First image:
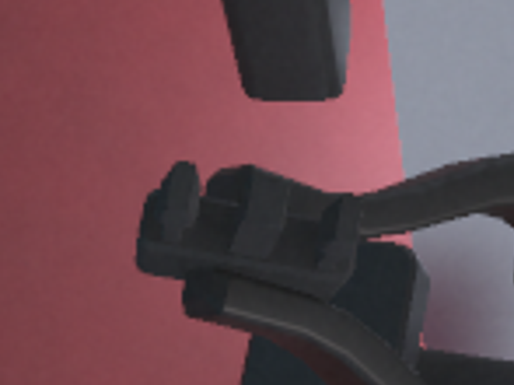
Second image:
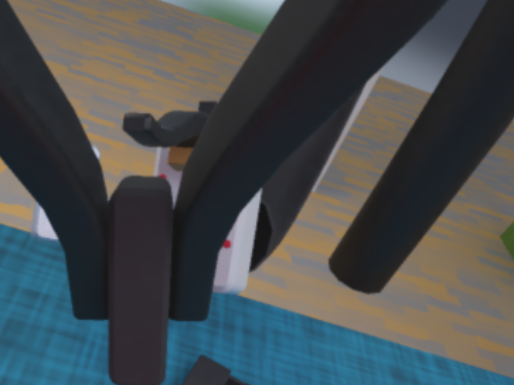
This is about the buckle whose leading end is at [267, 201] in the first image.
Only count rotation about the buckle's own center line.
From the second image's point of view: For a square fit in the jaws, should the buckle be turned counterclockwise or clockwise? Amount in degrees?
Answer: 1° counterclockwise
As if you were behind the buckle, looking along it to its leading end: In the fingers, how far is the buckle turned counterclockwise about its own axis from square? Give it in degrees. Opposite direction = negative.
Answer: -1
